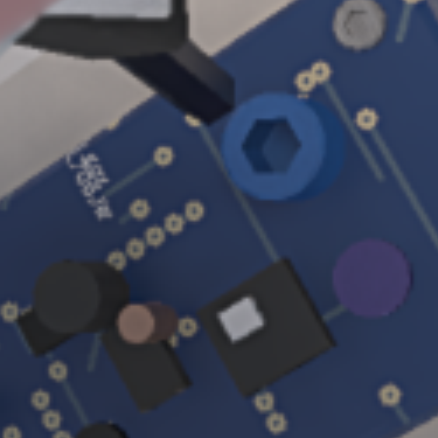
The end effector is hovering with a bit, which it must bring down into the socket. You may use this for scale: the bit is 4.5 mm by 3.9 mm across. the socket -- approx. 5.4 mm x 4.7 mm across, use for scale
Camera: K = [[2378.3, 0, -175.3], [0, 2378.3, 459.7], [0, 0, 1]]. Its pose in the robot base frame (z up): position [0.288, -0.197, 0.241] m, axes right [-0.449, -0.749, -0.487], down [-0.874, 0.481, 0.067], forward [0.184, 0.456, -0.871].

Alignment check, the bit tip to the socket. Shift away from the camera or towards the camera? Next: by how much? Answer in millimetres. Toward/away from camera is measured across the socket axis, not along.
3.2 mm away
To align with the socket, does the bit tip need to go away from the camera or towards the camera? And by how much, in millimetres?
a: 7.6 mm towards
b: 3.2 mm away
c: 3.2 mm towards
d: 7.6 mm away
b
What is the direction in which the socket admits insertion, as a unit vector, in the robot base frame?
[0.00, 0.00, -1.00]
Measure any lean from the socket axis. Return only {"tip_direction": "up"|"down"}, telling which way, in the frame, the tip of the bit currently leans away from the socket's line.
{"tip_direction": "down"}
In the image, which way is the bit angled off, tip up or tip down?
Tip down
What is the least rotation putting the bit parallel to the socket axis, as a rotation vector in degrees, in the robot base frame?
[-10, 0, 0]
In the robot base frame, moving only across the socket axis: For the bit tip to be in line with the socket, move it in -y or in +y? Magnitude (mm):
4.4 mm +y
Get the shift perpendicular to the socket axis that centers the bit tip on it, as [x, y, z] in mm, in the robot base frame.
[-0.2, 4.4, 0.0]
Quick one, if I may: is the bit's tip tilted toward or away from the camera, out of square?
Away
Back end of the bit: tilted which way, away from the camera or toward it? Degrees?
Toward the camera, 7.3°
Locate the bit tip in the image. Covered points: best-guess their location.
x=209, y=96
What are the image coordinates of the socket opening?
x=270, y=146
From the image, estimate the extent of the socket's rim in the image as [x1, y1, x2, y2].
[242, 117, 299, 174]
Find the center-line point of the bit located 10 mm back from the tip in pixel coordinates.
x=181, y=73
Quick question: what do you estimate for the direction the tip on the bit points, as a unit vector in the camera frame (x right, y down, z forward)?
[0.35, 0.02, 0.94]
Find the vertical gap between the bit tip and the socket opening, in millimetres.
25.4
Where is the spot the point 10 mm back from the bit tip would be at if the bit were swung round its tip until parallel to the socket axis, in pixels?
x=160, y=87
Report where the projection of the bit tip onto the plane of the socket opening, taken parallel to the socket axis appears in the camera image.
x=313, y=116
